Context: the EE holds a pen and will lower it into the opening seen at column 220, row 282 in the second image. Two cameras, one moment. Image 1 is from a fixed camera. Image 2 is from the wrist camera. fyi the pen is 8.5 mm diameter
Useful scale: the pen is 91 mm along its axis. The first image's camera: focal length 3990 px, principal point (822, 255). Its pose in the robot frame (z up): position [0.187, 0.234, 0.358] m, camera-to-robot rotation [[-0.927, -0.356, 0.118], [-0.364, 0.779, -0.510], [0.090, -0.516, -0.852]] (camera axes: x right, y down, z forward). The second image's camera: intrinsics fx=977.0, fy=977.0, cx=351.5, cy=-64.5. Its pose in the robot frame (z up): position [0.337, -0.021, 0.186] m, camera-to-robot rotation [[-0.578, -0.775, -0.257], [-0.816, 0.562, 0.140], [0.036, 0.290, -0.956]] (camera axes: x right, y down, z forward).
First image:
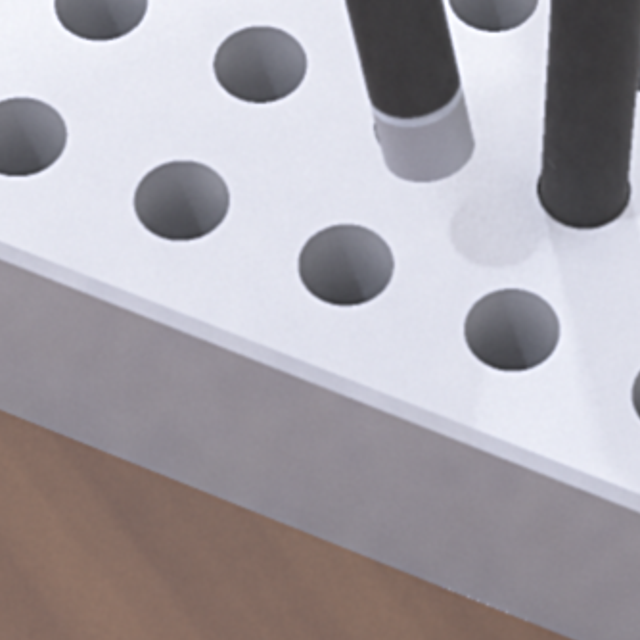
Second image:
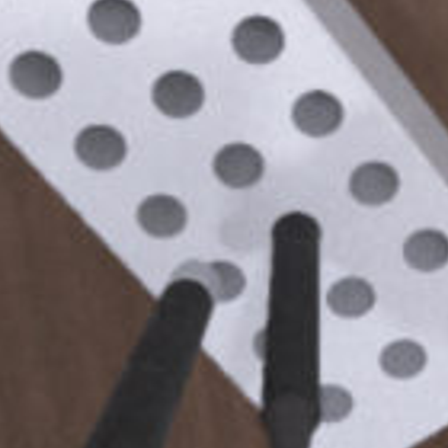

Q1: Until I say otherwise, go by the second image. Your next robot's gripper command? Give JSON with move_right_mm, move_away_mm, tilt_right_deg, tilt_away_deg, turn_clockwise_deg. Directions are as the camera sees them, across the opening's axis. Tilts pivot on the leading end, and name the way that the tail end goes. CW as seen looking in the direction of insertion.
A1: {"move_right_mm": 4.2, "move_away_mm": 11.0, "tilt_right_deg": 5, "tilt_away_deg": 15, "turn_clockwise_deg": 0}
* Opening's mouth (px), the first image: (512, 329)
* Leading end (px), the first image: (430, 157)
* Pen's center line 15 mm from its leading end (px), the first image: (403, 38)
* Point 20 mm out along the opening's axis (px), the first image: (517, 217)
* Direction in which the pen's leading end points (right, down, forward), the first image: [0.09, 0.68, 0.73]
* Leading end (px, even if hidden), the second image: (195, 283)
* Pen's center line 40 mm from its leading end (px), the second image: (142, 405)
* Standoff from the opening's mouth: 15.9 mm
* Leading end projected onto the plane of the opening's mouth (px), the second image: (206, 226)
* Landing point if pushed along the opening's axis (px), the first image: (429, 247)
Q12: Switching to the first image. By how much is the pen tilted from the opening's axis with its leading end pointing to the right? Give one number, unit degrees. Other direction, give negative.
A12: 10
